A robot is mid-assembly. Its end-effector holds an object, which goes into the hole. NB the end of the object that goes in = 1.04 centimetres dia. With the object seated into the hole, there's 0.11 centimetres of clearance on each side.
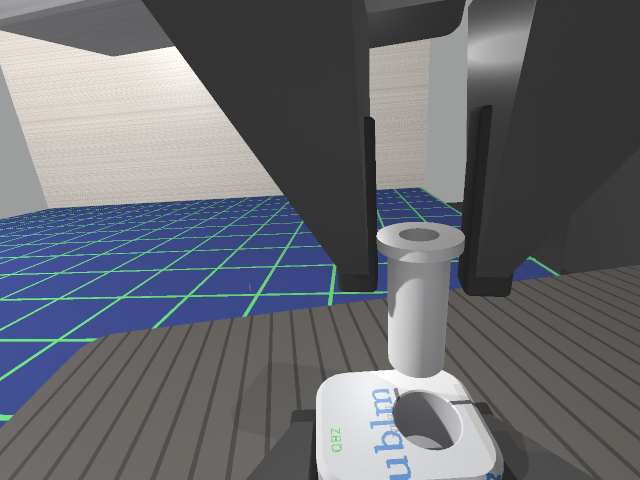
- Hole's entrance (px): (426, 417)
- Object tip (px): (415, 357)
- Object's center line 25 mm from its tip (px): (418, 237)
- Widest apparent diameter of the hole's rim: 72 px
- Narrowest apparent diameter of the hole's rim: 53 px
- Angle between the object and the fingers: 0 degrees
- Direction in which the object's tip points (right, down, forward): [0.08, 0.94, 0.34]
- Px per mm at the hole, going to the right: 5.5
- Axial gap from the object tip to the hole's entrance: 12 mm
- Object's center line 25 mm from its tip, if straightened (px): (421, 238)
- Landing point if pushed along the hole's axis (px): (413, 401)
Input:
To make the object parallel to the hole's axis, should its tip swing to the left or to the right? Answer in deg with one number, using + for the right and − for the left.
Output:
-1
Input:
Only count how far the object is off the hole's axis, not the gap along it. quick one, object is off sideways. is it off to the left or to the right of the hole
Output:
to the left
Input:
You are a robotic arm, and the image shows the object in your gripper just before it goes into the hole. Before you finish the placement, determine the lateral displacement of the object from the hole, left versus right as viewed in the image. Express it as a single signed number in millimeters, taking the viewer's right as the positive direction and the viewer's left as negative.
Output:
-3 mm
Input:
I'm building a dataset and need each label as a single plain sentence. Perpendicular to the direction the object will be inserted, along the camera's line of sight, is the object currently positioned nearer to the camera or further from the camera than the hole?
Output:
It is positioned further from the camera.
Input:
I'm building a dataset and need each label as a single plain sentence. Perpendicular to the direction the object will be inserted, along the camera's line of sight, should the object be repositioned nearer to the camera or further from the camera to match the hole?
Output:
It should be repositioned nearer to the camera.
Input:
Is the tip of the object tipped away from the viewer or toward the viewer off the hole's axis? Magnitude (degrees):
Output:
Toward, 1 degree
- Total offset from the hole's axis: 4 mm
